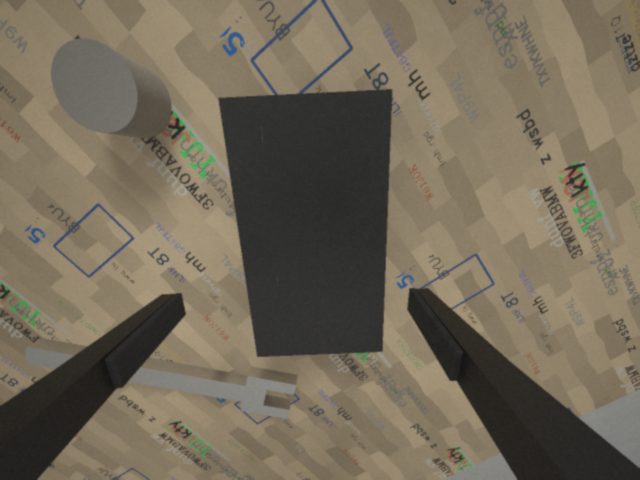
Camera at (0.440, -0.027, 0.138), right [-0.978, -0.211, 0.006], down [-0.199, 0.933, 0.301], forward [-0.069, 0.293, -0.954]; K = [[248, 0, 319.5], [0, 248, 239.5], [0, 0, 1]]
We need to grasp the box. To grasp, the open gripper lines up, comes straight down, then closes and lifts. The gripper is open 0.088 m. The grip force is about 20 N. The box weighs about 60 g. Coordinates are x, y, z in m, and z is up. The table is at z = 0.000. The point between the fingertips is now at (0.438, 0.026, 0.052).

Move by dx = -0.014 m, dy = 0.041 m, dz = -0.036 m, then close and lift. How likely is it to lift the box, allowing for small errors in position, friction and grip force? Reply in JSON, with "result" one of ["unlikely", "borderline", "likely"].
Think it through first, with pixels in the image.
Open fingertips: (237, 334) and (387, 331)
Their height above the table: 0.016 m
Way in: clear.
The fingers overlap it by 0.012 m from their tips.
Width at the pads: 0.067 m
Once gripped, the pads press on it head-on.
Weight: about 60 g
Center of mass: (314, 236), 0.060 m horizontally from the middle of where it's gripped
The pads can hold that.
Answer: {"result": "likely"}
